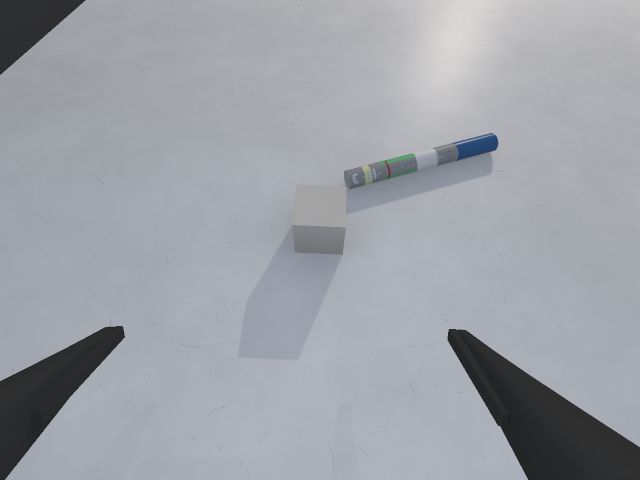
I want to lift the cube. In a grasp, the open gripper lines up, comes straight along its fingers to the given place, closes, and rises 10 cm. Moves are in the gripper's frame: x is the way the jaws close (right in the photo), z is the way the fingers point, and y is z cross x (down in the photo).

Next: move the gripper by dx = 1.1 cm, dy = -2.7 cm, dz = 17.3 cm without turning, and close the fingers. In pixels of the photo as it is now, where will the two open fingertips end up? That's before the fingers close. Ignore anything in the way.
[252, 174] and [389, 175]

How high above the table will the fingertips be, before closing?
3.7 cm

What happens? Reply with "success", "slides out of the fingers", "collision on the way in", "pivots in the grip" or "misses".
misses
